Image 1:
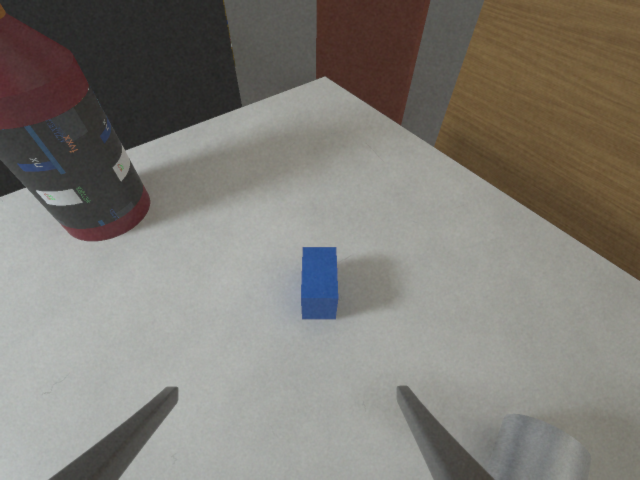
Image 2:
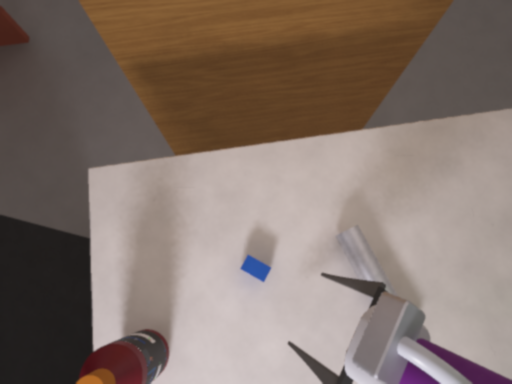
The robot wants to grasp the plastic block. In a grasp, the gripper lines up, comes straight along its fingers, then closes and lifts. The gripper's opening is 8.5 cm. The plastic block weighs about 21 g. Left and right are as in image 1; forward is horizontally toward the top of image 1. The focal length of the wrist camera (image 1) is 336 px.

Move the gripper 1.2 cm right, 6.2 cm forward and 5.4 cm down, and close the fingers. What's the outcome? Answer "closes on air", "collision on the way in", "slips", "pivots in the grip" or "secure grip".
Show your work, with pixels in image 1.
Open fingertips: (250, 308) and (385, 308)
Their height above the table: 0.8 cm
Way in: clear.
The fingers overlap it by 1.1 cm from their tips.
Width at the pads: 2.1 cm
Once gripped, the pads press on it head-on.
Weight: about 21 g
Center of mass: (319, 283)
The pads can hold that.
Answer: secure grip
